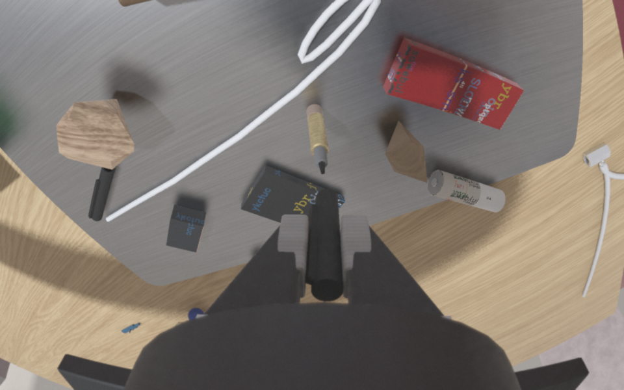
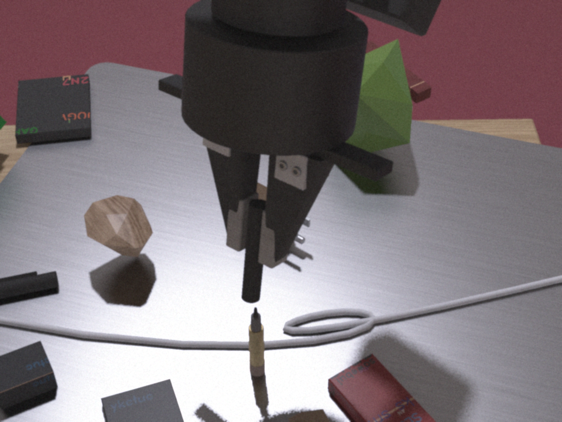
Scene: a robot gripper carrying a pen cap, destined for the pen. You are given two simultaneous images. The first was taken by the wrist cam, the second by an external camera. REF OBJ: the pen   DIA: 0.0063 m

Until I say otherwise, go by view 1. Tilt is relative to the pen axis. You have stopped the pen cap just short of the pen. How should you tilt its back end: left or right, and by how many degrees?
Right, 4°
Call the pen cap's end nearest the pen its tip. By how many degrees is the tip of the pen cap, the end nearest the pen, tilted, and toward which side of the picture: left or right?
4° to the right
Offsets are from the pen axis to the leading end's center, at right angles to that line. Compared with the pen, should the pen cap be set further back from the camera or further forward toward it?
Further forward
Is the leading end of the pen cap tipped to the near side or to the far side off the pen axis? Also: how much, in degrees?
Far side, 15 deg
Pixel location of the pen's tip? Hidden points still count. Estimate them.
(322, 172)
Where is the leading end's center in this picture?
(326, 198)
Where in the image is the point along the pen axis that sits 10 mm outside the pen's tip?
(324, 187)
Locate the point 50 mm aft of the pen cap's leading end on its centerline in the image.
(327, 276)
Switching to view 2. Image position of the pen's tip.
(255, 308)
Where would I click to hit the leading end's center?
(250, 298)
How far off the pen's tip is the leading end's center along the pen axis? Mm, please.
12.6 mm
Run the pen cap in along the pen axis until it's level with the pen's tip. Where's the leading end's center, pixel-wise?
(251, 313)
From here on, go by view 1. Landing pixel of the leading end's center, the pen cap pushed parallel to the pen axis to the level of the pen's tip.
(324, 179)
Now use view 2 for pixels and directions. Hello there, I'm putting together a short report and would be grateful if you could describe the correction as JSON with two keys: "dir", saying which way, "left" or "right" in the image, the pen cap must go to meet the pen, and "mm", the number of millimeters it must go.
{"dir": "right", "mm": 2.4}
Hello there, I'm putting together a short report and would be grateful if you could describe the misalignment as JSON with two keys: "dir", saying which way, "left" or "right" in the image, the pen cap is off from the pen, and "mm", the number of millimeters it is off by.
{"dir": "left", "mm": 2.4}
